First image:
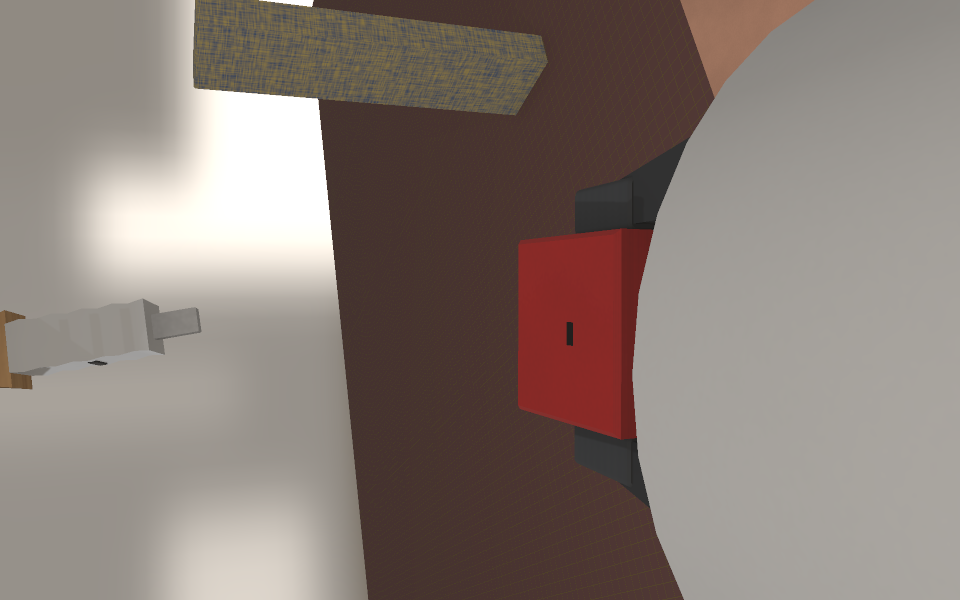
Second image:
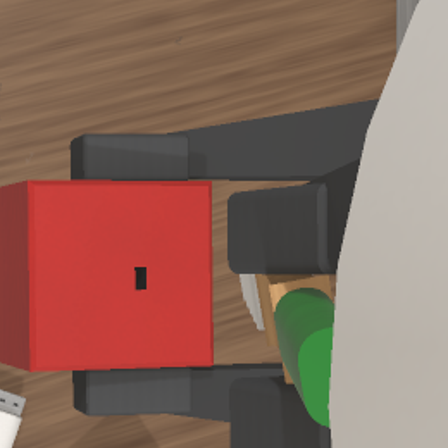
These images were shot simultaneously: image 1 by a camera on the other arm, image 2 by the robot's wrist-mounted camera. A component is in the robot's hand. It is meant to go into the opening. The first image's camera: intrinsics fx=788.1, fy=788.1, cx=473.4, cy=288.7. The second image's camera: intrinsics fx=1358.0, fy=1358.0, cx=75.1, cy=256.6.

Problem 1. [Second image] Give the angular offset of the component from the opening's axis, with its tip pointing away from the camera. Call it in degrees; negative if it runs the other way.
+18

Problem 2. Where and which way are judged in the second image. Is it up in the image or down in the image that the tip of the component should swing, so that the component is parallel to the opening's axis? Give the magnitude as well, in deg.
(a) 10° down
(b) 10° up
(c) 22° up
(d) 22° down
a

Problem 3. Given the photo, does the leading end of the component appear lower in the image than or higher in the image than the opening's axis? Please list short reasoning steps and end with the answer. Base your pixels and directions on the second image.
Tip at [262, 259], opening at [140, 278]
Gap along the axis ≈ 61.7 mm
Pushed straight in, it lands at [121, 260]
Its miss has a component of 17.5 px up in the image
Scale that way ≈ 5.58 px/mm
Offset = 17.5 / 5.58 = 3.1 mm
So: Higher

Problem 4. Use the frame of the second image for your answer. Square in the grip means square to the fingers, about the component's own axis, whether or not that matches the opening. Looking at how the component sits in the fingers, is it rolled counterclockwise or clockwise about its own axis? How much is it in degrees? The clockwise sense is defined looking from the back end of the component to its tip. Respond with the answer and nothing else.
10° counterclockwise

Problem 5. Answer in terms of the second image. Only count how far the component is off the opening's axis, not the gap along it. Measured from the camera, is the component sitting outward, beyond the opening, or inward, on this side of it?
Inward

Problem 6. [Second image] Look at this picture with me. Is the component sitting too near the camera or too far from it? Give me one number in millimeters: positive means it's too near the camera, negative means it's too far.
+3.6 mm

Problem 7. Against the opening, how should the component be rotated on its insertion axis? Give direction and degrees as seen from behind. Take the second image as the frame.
Clockwise 12°

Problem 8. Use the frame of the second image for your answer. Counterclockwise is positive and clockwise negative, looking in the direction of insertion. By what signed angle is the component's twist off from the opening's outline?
+12°

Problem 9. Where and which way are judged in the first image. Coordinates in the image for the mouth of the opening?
[569, 333]

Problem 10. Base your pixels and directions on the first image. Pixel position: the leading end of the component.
[198, 319]

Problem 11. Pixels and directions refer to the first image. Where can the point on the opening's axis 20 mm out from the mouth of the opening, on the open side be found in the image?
[465, 336]

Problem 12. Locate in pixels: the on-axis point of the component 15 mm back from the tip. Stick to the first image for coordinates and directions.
[93, 337]

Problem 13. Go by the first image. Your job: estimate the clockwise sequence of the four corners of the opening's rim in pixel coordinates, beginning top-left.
[566, 321], [573, 322], [573, 345], [566, 345]

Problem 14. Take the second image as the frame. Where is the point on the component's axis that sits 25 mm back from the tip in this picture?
[285, 295]

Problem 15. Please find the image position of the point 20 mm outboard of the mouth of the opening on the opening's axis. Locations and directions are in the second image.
[179, 279]

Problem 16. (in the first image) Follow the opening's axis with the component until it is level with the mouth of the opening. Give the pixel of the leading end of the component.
[559, 315]
